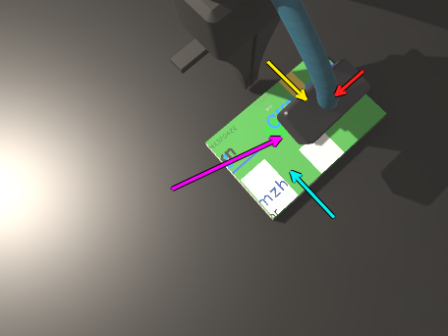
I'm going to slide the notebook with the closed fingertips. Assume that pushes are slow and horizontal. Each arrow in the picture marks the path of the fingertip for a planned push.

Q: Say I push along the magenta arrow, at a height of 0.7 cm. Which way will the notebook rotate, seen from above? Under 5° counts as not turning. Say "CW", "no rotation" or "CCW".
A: no rotation
